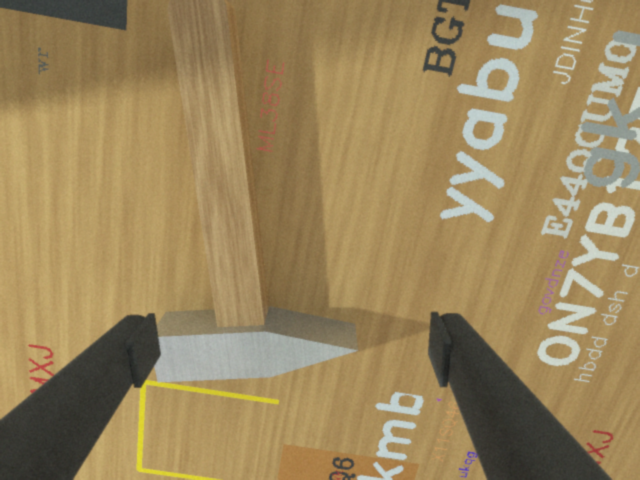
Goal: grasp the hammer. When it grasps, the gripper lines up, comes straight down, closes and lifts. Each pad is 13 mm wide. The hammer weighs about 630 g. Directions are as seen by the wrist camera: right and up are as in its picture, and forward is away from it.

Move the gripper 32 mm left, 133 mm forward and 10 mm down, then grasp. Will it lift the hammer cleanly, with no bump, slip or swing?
Yes.
